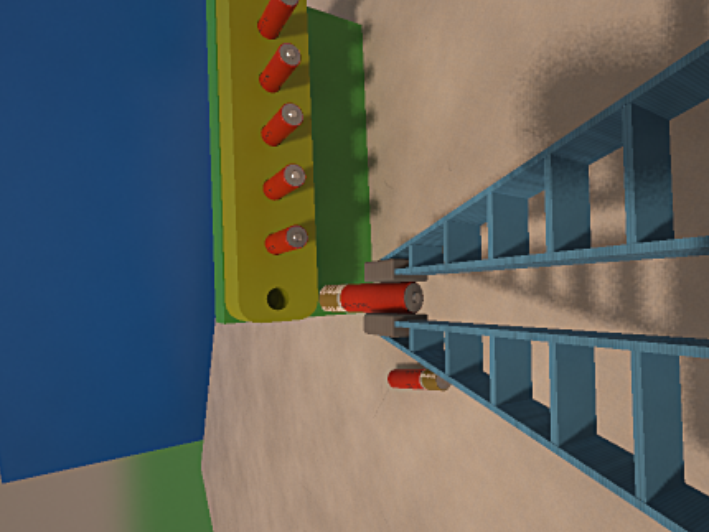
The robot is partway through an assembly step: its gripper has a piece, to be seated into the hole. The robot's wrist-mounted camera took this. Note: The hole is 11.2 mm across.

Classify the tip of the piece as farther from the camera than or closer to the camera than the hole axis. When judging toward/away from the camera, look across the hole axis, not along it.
farther
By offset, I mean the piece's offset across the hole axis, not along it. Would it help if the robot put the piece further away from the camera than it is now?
No
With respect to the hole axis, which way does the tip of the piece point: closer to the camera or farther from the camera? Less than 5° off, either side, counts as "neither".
closer
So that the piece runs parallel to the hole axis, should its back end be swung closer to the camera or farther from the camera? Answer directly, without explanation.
closer
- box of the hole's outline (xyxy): [266, 287, 289, 310]
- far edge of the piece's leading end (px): (338, 298)
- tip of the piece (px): (329, 298)
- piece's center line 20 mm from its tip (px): (363, 298)
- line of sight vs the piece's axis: 38.4°
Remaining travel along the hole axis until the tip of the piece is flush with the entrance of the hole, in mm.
Can't tell exactly from this far: probably 33 to 55 mm. A closer look would settle it.
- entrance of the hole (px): (278, 298)
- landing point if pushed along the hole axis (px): (285, 298)
